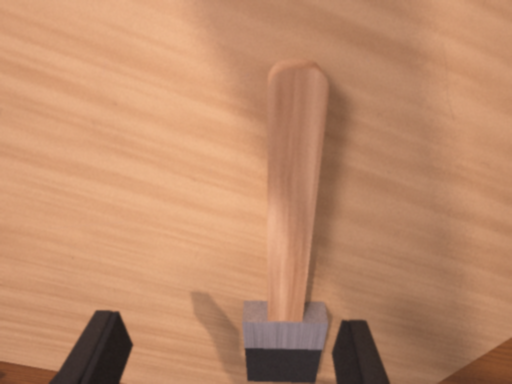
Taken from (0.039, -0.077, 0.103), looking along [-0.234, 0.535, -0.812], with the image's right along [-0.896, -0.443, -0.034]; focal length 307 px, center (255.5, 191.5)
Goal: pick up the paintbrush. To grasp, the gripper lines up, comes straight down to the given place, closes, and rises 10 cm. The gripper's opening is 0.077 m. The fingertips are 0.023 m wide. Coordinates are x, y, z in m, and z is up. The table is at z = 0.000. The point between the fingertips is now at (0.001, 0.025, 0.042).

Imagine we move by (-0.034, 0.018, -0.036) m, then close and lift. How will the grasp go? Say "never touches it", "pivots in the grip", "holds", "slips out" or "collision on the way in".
holds
